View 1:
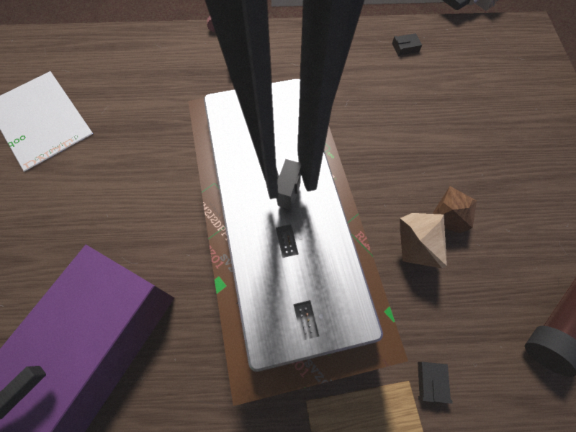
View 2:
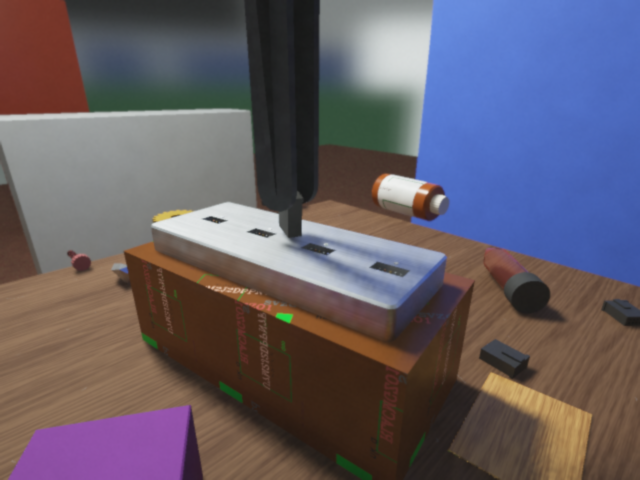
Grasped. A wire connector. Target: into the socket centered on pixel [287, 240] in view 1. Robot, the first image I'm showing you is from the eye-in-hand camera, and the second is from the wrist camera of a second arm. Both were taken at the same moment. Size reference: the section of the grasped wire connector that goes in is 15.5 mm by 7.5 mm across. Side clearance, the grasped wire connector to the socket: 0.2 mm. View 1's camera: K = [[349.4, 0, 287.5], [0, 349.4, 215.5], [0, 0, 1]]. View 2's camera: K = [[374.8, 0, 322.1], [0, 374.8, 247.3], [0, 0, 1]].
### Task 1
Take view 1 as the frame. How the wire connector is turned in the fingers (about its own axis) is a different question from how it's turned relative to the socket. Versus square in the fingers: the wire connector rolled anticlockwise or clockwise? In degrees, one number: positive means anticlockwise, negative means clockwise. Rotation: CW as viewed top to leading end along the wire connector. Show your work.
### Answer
Across its leading end, its midline runs from (282, 192) to (296, 196)
Square in the fingers, that would run from (282, 196) to (296, 192)
So it's rolled about 31° clockwise
Answer: -31

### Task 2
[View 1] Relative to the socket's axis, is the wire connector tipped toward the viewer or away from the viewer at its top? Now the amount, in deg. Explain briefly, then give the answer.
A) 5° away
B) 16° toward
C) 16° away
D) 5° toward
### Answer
If it were straight, the wire connector would be seen about 27° from end-on
It's seen about 22° from end-on
Its top leans 27 - 22 = 5° toward the viewer, so its leading end points away from the viewer
Answer: D

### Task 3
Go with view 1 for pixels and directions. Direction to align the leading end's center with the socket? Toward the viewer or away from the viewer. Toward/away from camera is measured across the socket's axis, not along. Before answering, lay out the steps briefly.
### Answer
View 1: leading end at (289, 194), socket at (287, 240)
View 2: leading end at (290, 231), socket at (318, 249)
Let g be the gap along the axis, d the offset away from view 1's camera, and s the offset to the right in view 1
s ≈ 1.2 mm
In view 1 it looks 23.3 mm out along the axis: 0.33 g + 0.94 d - 0.01 s = 23.3
In view 2 it looks 9.3 mm out along the axis: 0.92 g + 0.29 d + 0.26 s = 9.3
Solving: g = 2.2 mm, d = 24.0 mm
Answer: toward

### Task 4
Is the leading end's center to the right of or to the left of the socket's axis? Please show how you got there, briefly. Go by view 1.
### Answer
Leading end at (289, 194), socket at (287, 240)
Gap along the axis ≈ 2.2 mm
Pushed straight in, it lands at (289, 196)
Its miss has a component of 2.3 px to the right
Scale that way ≈ 2.01 px/mm
Offset = 2.3 / 2.01 = 1.1 mm
Answer: right

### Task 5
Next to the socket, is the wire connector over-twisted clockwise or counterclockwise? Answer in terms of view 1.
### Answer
clockwise

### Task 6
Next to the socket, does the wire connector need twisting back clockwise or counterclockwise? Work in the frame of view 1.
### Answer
counterclockwise

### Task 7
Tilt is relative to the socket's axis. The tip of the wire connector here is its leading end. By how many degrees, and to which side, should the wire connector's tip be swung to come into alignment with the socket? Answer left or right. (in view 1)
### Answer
2 degrees, left

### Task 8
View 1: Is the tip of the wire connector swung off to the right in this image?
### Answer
Yes.
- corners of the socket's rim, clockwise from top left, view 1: (275, 227), (291, 224), (298, 254), (282, 258)
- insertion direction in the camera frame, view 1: [0.00, 0.40, 0.92]
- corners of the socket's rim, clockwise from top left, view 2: (300, 247), (310, 242), (336, 250), (327, 255)
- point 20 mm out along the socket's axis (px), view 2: (318, 209)
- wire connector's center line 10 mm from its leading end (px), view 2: (290, 213)
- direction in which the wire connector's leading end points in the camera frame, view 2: [-0.04, 0.88, 0.47]
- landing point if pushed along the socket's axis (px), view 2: (290, 235)
